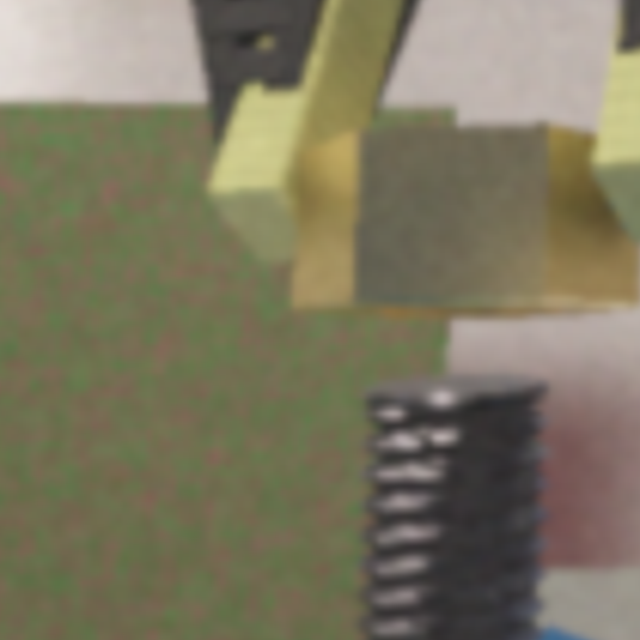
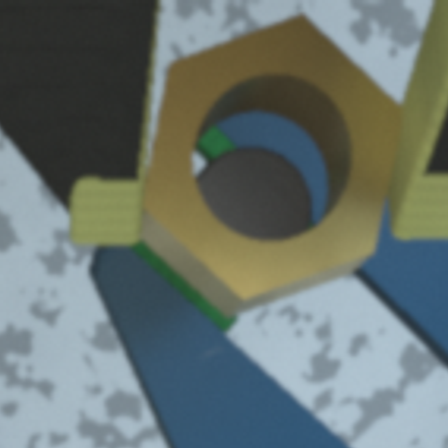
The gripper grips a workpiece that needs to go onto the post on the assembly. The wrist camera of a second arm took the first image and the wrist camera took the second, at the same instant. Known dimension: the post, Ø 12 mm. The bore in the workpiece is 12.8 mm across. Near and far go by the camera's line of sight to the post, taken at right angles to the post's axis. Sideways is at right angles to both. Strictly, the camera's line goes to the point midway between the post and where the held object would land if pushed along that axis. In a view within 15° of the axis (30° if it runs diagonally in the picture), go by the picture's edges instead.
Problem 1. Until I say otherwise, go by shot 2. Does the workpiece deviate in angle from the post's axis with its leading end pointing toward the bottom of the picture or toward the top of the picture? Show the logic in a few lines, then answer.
Leading end at x=254, y=189
10 mm back along its center line: x=272, y=159
If it were straight, that would be at x=272, y=175
The difference has a component of 16.8 px toward the top of the picture
At about 13.44 px/mm, that's 16.8 / 13.44 = 1.2 mm
Its tail end leans asin(1.2 / 10) = 7° that way, so its leading end points toward the bottom of the picture
=> down
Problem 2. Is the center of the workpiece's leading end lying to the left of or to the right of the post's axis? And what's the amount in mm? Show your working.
Leading end at x=254, y=189, post at x=248, y=214
Gap along the axis ≈ 4.3 mm
Pushed straight on, it lands at x=247, y=195
Its miss has a component of 2.2 px left
Scale that way ≈ 11.03 px/mm
Offset = 2.2 / 11.03 = 0.2 mm
=> 0.2 mm left
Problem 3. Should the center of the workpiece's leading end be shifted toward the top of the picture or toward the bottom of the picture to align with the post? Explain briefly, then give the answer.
Leading end at x=254, y=189, post at x=248, y=214
Gap along the axis ≈ 4.3 mm
Pushed straight on, it lands at x=247, y=195
Its miss has a component of 19.3 px toward the top of the picture
Scale that way ≈ 11.83 px/mm
Offset = 19.3 / 11.83 = 1.6 mm
=> down
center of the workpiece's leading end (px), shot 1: x=464, y=312
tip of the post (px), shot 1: x=456, y=384
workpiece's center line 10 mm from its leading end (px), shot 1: x=468, y=153
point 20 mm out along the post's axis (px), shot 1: x=448, y=59
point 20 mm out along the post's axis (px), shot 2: x=285, y=189
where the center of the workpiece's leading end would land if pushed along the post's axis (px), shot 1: x=464, y=381
